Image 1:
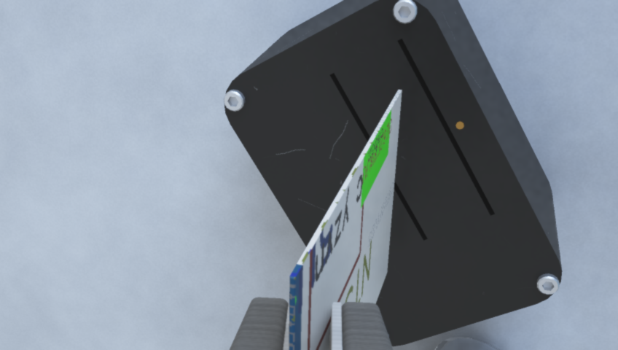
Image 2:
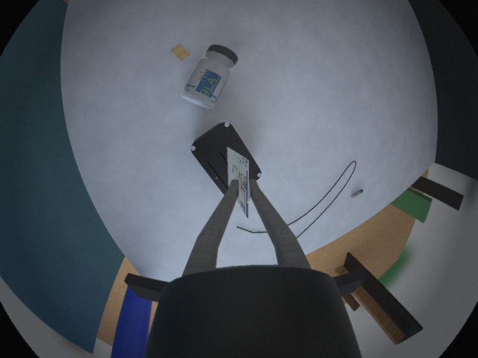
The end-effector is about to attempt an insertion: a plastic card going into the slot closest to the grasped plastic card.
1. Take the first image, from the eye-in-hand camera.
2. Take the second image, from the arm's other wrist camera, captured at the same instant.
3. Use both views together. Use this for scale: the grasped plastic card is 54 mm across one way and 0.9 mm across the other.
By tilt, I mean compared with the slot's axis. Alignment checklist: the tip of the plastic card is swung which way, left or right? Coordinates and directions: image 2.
left

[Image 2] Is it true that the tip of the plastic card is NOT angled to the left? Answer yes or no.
no

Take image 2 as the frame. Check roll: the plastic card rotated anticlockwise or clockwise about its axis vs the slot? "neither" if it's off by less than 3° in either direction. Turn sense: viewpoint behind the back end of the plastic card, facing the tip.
Clockwise

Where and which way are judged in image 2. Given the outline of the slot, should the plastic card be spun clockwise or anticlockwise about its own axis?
Anticlockwise

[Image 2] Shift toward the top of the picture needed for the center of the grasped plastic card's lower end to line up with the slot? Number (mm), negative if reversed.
-3.6

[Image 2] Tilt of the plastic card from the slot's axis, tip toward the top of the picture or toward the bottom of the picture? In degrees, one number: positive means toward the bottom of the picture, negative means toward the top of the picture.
0.2
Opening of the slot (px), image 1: [380, 159]
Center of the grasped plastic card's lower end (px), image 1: [392, 186]
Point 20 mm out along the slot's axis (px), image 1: [367, 192]
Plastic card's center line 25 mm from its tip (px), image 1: [372, 232]
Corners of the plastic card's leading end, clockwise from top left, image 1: [398, 94], [401, 95], [387, 267], [384, 267]
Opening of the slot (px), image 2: [230, 168]
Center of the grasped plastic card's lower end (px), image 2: [228, 167]
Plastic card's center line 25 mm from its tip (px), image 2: [232, 172]
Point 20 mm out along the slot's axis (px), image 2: [233, 171]
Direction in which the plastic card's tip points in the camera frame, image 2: [-0.26, -0.30, 0.92]
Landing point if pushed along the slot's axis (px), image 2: [227, 165]
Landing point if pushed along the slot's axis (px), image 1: [396, 173]
